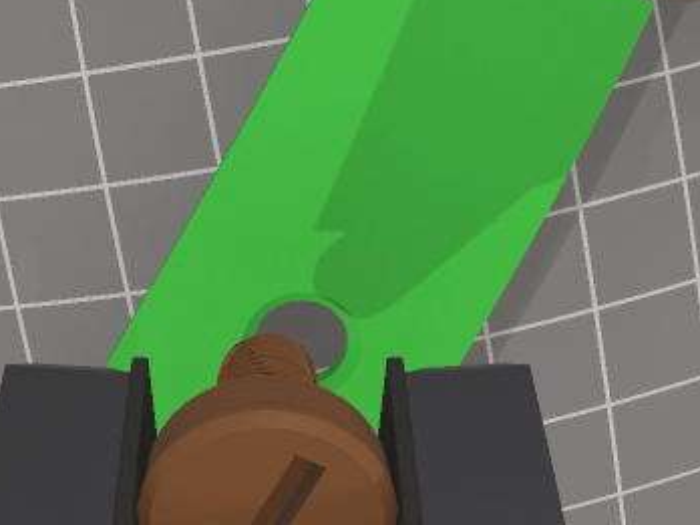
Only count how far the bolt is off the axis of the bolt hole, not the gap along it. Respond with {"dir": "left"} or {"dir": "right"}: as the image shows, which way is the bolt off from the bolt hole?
{"dir": "left"}
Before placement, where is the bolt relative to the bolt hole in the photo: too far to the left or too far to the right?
It's too far to the left.
